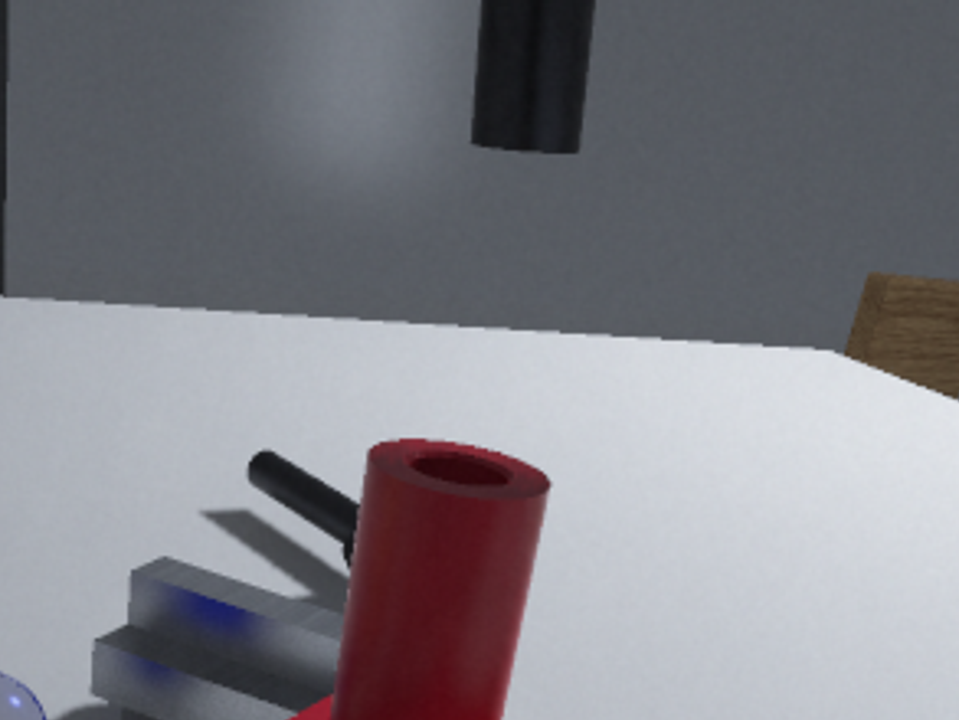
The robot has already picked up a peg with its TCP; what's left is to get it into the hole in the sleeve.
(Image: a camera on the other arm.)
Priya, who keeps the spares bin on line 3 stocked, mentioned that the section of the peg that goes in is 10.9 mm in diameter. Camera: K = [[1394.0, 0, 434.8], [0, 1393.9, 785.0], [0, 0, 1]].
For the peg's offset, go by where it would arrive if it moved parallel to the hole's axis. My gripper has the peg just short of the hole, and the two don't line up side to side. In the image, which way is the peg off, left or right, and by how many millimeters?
Right, 1 mm
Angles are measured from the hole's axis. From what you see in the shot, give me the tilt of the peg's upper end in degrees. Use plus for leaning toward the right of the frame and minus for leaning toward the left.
-5°
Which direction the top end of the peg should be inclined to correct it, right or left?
It should be inclined to the right.
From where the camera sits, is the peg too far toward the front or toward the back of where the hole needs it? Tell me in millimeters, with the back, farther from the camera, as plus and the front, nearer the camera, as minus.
-2 mm
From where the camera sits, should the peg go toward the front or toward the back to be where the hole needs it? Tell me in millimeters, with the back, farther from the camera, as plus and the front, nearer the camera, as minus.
+2 mm
